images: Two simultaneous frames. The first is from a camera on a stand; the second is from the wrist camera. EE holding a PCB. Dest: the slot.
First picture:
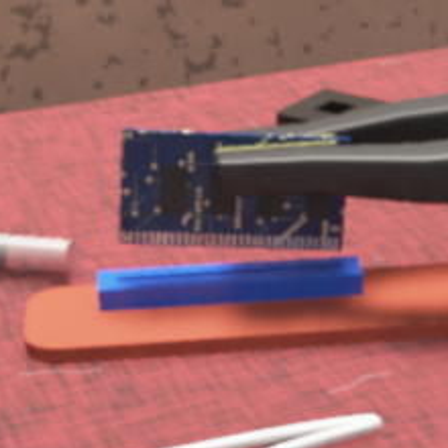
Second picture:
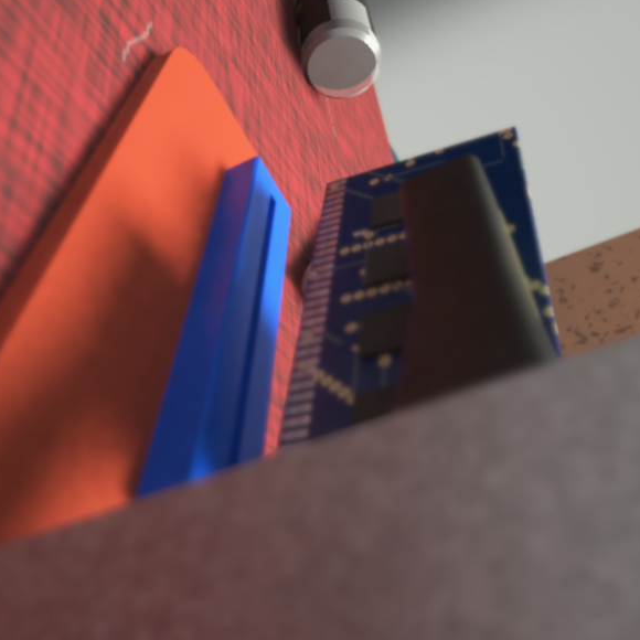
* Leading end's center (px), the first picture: (231, 247)
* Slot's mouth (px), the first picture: (230, 272)
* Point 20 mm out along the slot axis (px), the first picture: (225, 208)
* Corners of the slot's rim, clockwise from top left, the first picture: (119, 277), (338, 263), (339, 266), (119, 280)
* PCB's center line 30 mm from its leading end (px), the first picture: (236, 147)
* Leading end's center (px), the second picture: (305, 307)
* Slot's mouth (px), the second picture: (257, 304)
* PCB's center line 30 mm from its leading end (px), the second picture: (509, 257)
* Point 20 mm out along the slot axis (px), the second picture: (380, 255)
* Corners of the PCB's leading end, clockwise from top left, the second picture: (325, 187), (328, 194), (274, 494), (268, 486)
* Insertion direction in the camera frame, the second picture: [-0.89, 0.36, 0.28]
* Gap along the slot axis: 6.6 mm
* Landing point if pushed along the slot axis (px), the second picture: (266, 322)
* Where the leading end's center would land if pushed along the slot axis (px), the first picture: (233, 267)
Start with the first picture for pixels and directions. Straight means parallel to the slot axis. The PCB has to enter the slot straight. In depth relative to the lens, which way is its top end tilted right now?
Away from the lens
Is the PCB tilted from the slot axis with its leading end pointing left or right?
Left
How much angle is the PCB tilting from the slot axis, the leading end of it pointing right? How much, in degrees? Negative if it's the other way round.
-6
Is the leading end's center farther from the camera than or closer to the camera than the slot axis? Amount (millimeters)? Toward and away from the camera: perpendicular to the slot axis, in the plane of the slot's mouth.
Farther, 2.9 mm
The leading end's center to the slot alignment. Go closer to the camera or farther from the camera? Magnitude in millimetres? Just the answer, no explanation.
Closer, 2.9 mm
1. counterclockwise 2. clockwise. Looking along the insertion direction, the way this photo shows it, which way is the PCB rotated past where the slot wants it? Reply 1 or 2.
1
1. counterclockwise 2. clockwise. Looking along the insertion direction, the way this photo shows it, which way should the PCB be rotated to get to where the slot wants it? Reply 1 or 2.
2
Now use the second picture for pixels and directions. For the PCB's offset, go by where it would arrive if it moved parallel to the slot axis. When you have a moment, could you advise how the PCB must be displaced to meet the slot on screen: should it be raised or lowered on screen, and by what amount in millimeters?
Raised, 3.0 mm
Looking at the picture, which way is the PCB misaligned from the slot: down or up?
Down
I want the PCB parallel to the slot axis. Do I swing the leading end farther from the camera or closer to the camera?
Closer
